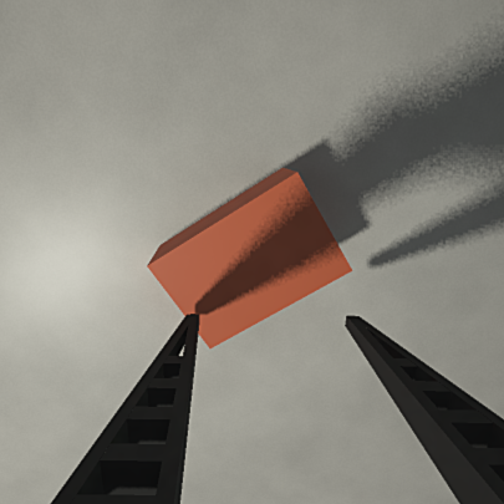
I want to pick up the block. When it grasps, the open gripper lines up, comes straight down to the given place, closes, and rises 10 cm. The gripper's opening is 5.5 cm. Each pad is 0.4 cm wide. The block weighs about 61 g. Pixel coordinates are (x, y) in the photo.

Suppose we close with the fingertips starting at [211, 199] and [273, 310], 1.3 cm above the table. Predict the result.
It's held firmly, and lifts cleanly.
